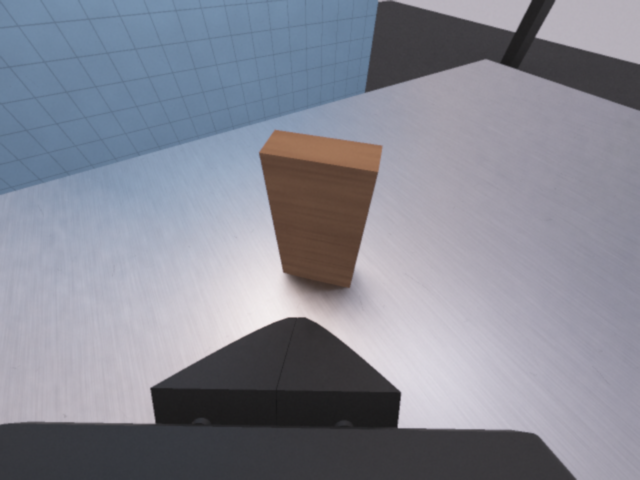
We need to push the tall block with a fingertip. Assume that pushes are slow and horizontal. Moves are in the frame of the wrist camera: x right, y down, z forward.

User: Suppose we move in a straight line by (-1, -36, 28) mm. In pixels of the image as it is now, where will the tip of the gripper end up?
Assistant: (299, 257)

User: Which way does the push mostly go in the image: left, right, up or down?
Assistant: up

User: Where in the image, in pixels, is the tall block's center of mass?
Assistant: (320, 225)

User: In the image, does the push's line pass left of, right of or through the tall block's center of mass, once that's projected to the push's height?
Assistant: Left of it

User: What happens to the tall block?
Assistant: It slides, and turns clockwise by about 25° (seen from above).

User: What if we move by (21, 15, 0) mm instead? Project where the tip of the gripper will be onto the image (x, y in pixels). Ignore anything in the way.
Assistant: (338, 360)

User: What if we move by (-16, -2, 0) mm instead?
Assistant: (265, 325)

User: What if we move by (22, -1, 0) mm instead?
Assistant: (339, 327)
